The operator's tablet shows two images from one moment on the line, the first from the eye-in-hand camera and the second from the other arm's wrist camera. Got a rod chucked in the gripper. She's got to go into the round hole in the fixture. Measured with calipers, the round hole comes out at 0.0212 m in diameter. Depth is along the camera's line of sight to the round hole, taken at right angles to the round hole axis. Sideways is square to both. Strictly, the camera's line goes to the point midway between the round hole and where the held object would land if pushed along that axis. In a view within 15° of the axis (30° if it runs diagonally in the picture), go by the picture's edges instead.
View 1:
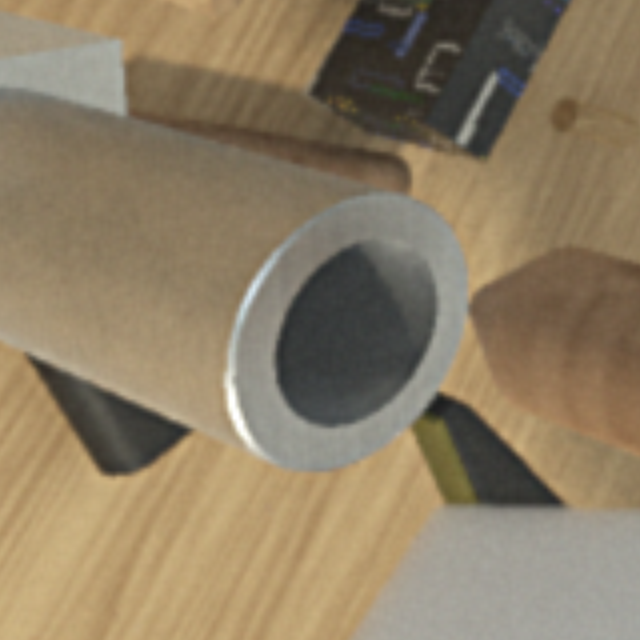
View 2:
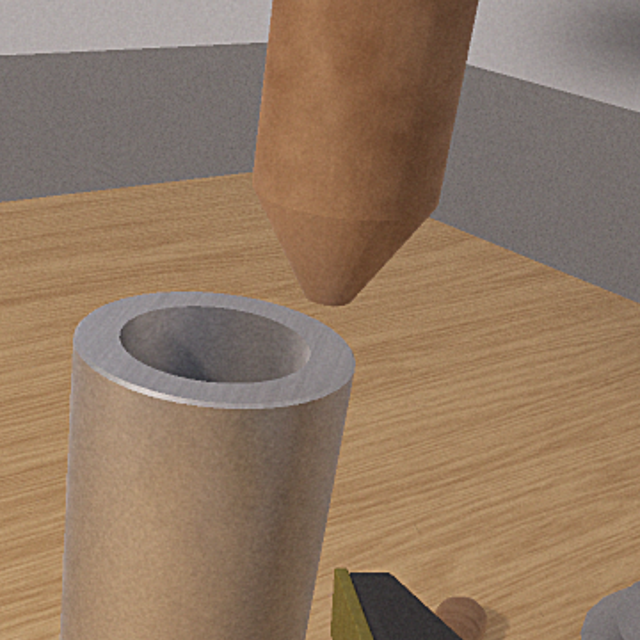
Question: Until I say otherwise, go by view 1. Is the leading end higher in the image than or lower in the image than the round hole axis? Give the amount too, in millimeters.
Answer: 7.2 mm higher
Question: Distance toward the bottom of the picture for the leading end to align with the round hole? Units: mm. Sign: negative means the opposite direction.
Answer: +7.2
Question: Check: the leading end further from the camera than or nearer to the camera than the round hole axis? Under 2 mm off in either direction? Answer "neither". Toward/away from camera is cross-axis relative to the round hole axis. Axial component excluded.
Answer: further
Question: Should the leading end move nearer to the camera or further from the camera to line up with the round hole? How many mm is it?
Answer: 9.0 mm nearer
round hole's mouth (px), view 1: (361, 332)
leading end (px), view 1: (484, 304)
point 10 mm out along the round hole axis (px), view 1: (422, 354)
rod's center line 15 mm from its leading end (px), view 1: (579, 336)
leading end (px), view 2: (328, 297)
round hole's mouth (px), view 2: (214, 342)
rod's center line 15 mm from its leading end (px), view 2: (350, 154)
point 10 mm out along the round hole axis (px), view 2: (224, 254)
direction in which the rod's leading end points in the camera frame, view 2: [-0.06, 0.84, 0.53]
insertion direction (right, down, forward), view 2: [-0.07, 0.84, 0.53]
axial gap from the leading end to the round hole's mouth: 7.0 mm
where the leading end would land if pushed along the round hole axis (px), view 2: (318, 358)
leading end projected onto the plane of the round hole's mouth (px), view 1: (443, 290)
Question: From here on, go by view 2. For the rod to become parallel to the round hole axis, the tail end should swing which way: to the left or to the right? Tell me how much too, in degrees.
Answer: 1° right
